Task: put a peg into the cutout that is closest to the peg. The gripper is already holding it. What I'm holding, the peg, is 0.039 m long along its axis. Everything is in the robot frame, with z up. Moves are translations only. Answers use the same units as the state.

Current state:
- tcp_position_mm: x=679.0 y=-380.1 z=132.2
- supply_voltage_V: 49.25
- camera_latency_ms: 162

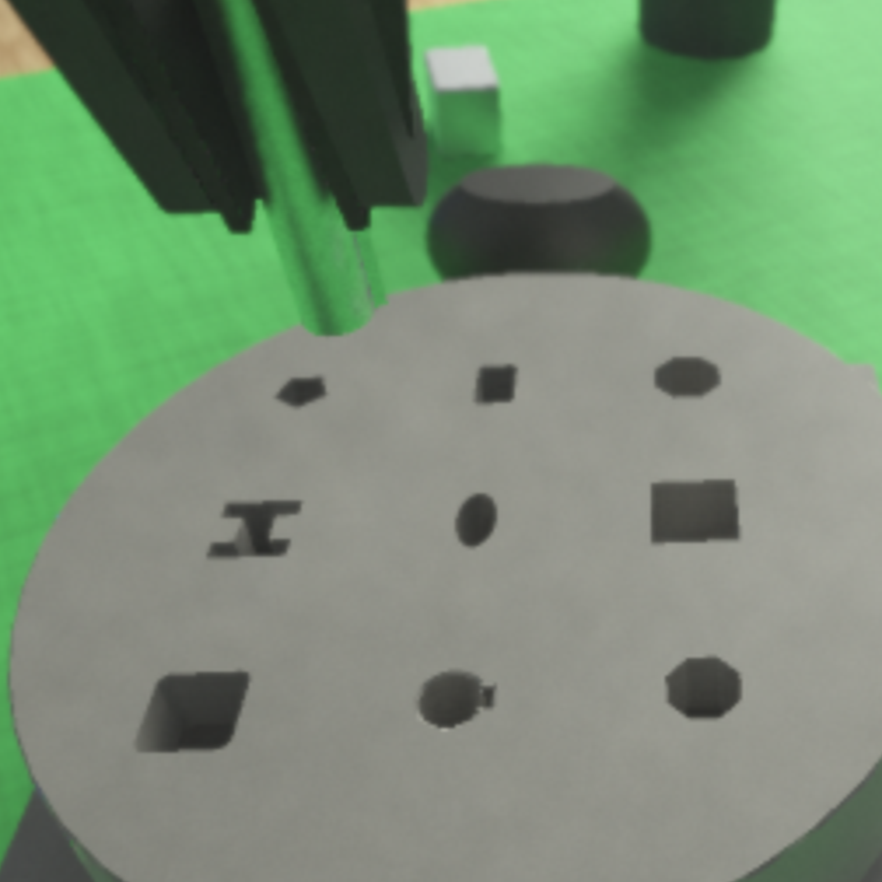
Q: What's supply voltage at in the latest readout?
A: 49.25 V
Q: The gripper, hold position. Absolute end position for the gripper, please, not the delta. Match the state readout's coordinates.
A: x=679.0 y=-380.1 z=132.2
